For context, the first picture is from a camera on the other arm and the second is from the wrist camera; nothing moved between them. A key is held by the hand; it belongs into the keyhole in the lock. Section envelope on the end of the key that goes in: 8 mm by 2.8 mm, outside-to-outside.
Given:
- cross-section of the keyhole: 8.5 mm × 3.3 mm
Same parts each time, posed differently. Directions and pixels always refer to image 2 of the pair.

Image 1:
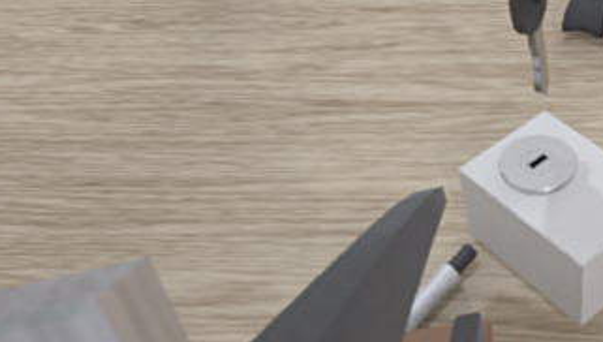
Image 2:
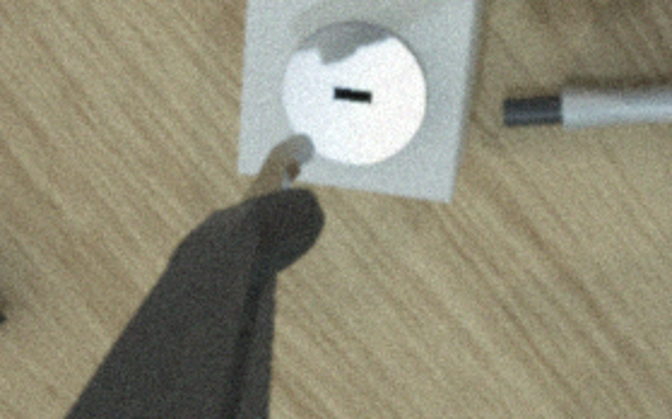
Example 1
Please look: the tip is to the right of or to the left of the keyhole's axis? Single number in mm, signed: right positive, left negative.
-4.7
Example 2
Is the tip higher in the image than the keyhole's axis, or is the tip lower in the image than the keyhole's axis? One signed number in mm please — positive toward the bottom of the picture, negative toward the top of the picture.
0.8
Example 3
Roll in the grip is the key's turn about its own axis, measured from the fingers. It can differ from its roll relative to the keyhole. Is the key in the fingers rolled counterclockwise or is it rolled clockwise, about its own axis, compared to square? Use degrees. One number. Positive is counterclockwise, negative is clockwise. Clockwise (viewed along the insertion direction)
8.7
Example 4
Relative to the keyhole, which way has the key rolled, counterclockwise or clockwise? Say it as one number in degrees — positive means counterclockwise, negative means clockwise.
26.7
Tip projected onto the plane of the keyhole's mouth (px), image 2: [330, 98]
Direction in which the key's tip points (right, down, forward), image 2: [0.15, -0.49, 0.86]
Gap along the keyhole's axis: 29.0 mm

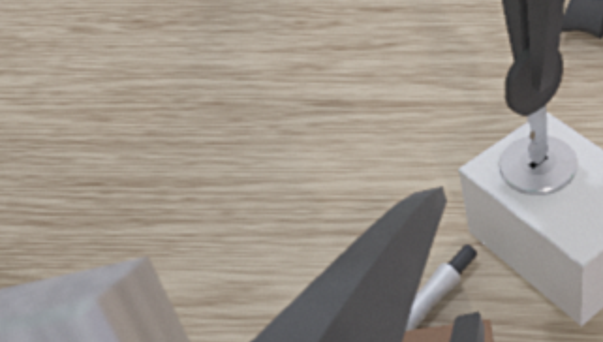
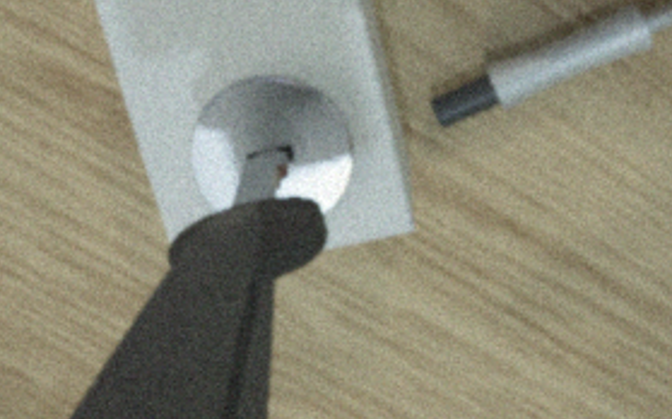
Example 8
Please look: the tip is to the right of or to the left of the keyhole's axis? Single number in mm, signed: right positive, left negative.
0.0
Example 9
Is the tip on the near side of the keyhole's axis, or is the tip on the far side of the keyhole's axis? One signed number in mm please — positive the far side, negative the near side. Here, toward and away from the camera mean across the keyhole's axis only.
0.0
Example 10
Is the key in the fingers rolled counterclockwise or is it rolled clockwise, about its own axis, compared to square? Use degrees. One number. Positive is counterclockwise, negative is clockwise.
0.0
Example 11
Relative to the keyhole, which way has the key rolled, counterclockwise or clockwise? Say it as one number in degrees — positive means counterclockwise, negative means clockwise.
0.0
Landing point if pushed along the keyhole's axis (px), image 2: [270, 157]
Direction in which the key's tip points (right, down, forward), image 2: [0.00, -0.41, 0.91]
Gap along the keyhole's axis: 0.4 mm

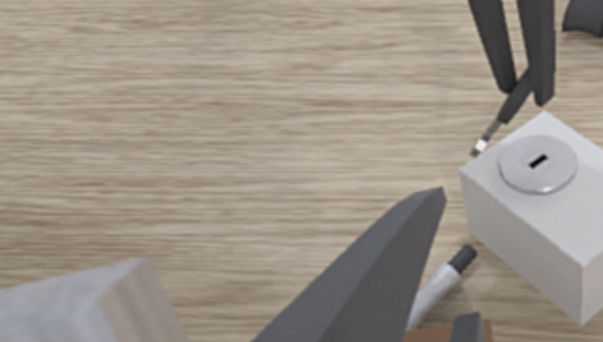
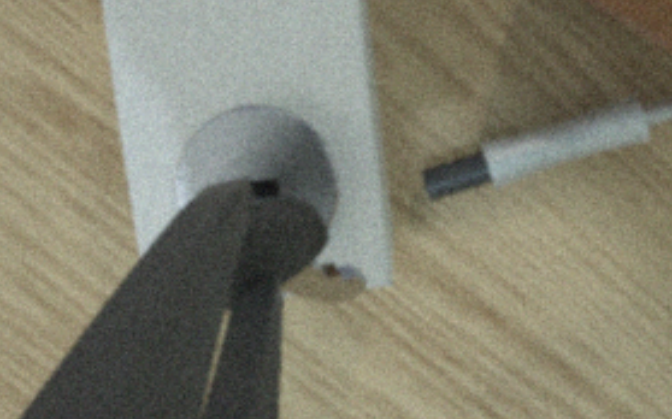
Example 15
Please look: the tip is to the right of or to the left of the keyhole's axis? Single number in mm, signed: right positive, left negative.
17.8
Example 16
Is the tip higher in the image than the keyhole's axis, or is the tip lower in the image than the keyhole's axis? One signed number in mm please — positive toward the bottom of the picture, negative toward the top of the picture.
17.8
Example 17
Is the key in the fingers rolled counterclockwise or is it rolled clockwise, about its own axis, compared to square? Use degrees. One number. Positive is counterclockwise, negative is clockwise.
31.6
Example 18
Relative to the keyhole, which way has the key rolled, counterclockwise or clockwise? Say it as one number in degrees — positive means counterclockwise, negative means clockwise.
29.8
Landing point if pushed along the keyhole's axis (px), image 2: [356, 286]
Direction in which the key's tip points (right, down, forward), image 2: [0.40, 0.14, 0.90]
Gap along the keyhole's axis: 1.0 mm

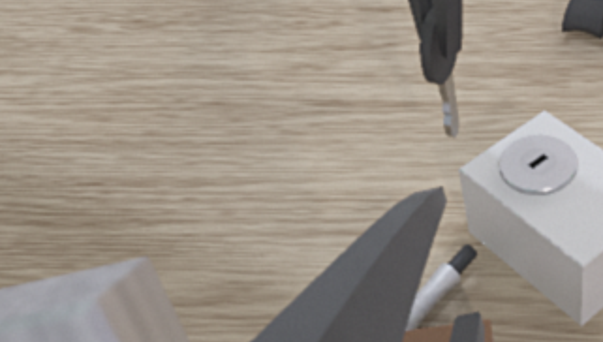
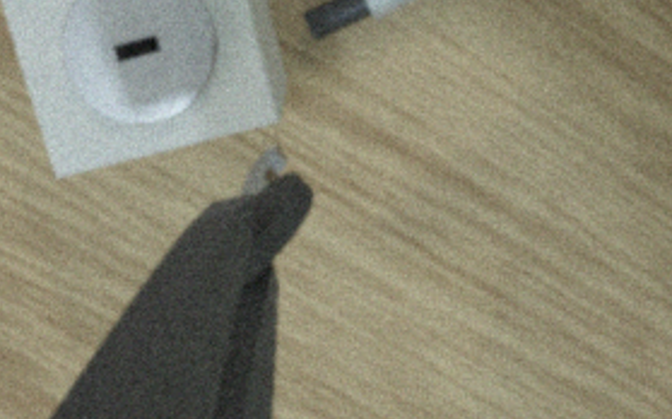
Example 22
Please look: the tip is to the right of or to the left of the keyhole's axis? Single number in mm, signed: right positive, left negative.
25.0
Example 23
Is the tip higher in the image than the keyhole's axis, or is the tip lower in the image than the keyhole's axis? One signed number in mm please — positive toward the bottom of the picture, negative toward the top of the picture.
18.5
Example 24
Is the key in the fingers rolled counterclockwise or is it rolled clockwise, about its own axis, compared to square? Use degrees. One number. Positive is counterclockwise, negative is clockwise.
29.9
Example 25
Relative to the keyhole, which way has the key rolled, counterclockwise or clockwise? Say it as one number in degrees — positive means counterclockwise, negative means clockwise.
29.9
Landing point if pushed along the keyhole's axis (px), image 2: [273, 140]
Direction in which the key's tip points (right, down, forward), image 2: [0.00, -0.41, 0.91]
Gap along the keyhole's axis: 11.4 mm

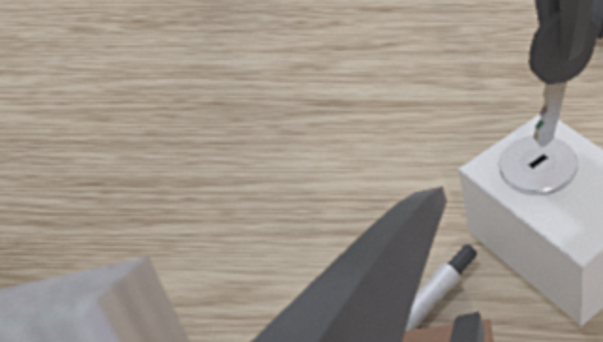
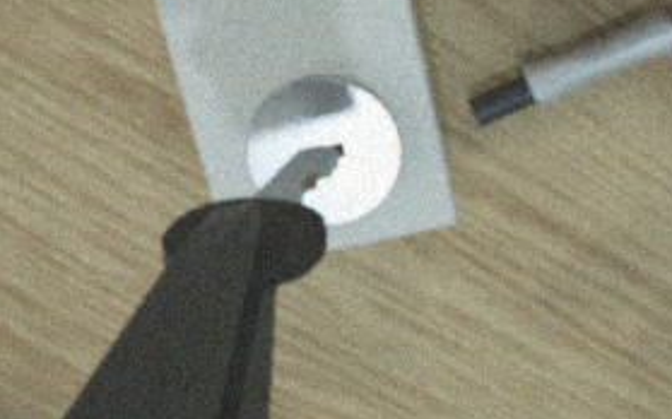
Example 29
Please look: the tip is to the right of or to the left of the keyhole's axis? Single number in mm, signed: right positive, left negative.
0.4
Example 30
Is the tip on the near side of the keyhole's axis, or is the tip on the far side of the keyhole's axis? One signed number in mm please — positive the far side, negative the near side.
-4.9
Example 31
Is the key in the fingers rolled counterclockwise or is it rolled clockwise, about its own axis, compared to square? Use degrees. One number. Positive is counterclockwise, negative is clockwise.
-11.1
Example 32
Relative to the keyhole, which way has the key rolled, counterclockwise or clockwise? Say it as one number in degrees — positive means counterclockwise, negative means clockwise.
-11.3
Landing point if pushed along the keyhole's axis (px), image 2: [328, 129]
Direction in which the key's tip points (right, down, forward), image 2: [0.28, -0.44, 0.85]
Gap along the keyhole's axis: 12.9 mm
